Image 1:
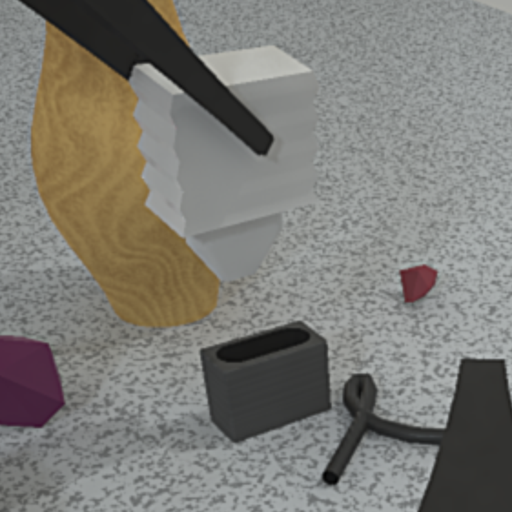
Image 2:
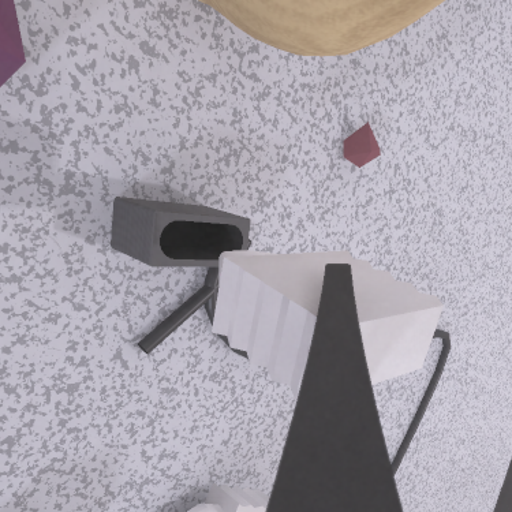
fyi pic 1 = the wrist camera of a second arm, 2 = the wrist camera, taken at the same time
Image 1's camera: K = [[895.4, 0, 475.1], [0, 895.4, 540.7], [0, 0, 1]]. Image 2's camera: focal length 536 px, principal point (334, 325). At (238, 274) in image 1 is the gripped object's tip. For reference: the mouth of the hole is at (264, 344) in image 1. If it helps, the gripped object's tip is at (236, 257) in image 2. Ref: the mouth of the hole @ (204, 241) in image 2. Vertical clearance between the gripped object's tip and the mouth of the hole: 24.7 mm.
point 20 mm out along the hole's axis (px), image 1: (257, 285)
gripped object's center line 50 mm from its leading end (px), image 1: (228, 100)
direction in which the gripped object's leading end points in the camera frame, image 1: [-0.14, 0.67, 0.73]
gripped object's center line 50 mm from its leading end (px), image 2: (360, 335)
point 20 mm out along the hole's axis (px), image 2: (241, 255)
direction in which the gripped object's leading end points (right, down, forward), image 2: [-0.69, -0.44, 0.58]
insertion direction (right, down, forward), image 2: [-0.72, -0.31, 0.62]
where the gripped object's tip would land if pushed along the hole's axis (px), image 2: (189, 239)
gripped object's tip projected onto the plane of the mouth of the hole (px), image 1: (247, 349)
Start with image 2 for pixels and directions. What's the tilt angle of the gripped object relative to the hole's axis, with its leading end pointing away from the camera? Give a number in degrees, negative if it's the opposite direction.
-2
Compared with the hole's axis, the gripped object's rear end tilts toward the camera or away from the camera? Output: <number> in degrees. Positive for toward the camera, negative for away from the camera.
-2
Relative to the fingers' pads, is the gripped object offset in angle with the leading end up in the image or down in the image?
up
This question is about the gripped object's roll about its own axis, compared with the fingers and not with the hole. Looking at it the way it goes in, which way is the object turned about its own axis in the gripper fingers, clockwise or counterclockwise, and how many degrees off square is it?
11° clockwise
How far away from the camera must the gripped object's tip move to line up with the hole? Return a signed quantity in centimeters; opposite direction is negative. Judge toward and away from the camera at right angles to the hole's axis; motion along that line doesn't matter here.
+0.6
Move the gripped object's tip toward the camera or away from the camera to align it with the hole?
away
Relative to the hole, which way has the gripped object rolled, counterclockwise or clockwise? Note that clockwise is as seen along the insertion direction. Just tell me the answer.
counterclockwise
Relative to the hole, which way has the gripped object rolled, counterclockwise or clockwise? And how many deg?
counterclockwise, 4 degrees
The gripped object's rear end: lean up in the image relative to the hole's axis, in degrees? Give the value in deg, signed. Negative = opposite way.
-8
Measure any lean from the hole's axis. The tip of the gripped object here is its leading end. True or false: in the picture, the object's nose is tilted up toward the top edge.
True
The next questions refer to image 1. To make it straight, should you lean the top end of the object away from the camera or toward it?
away
